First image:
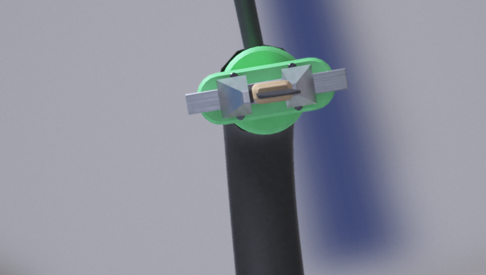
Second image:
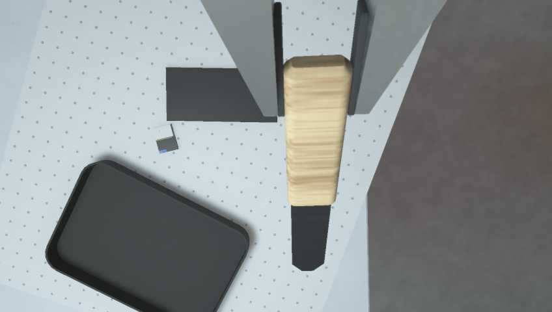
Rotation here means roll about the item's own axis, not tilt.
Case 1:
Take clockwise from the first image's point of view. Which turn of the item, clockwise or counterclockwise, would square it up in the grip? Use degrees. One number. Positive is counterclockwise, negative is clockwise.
1
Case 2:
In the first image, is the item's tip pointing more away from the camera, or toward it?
Toward
